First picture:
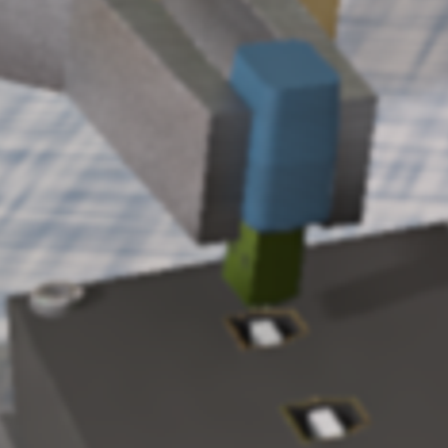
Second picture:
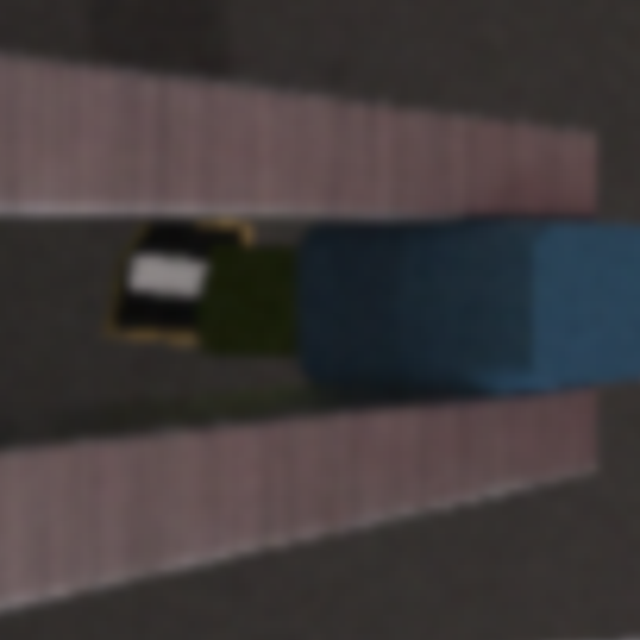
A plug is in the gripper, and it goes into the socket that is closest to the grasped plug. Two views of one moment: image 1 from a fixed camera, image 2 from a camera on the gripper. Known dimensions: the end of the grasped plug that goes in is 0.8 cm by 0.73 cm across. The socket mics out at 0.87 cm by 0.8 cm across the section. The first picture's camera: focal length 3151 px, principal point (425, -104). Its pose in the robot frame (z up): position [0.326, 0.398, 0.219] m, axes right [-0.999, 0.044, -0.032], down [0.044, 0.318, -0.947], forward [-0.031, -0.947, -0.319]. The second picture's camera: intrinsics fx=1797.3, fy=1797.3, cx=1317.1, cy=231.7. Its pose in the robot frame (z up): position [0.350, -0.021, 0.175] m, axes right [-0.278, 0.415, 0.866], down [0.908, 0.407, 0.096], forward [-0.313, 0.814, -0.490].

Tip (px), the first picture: (262, 290)
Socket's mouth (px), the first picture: (267, 327)
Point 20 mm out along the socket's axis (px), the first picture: (259, 177)
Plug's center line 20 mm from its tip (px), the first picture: (278, 145)
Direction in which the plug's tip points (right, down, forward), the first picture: [-0.12, 0.91, 0.39]
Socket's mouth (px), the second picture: (188, 278)
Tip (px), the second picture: (249, 297)
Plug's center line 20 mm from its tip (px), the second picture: (472, 302)
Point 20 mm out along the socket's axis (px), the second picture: (363, 312)
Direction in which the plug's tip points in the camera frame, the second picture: [-0.93, 0.00, 0.37]
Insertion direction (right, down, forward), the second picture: [-0.87, -0.10, 0.49]
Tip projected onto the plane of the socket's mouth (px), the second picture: (202, 288)
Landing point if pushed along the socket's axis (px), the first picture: (264, 332)

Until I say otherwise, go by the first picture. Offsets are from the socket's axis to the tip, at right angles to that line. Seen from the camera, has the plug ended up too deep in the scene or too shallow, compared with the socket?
Too shallow

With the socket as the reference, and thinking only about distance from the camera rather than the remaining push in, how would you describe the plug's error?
Closer to the camera than the target

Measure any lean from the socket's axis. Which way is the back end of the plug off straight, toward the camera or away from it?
Toward the camera, by 5.4°.

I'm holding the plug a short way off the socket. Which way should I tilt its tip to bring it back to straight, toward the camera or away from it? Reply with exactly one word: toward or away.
toward

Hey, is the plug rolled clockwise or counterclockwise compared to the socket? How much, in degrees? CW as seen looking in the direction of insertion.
7.5° counterclockwise

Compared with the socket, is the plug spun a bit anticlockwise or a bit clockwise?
anticlockwise

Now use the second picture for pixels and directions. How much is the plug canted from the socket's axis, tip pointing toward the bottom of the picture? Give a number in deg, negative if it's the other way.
7.1

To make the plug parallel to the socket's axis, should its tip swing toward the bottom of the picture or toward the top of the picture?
Up
